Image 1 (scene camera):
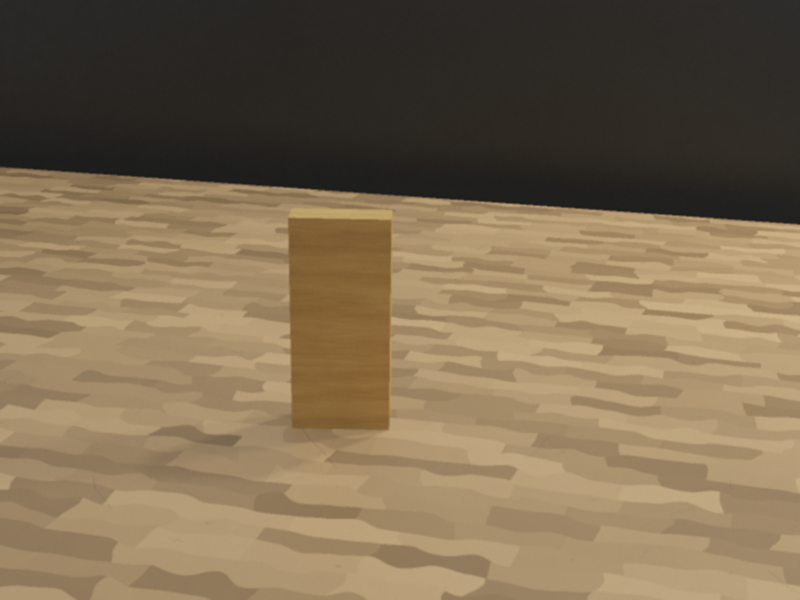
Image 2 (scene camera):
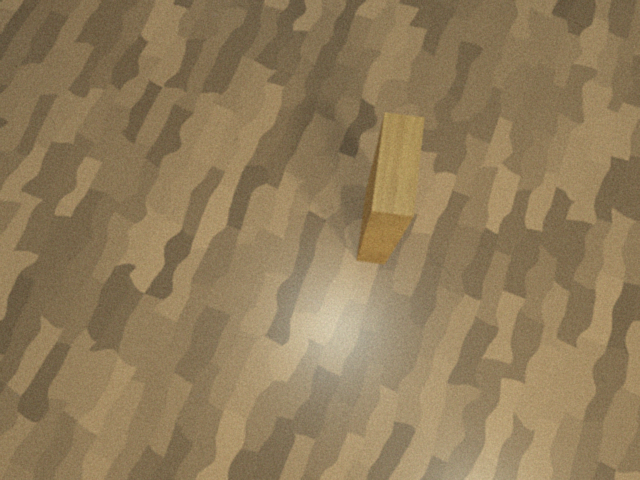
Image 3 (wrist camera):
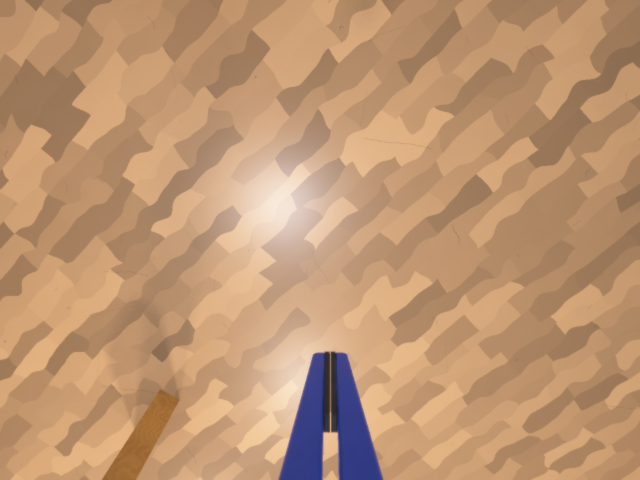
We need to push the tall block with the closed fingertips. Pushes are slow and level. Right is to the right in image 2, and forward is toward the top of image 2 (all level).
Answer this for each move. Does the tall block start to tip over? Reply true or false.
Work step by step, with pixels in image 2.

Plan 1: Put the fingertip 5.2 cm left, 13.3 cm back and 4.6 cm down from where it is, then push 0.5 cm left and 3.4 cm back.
Center of mass: (384, 201)
Path: (417, 86) to (409, 156)
The push is 8.7 cm up, and the edge of the base is 2.2 cm past the center of mass.
Tipping takes table friction over about 0.3, and most tables have more.
Answer: true
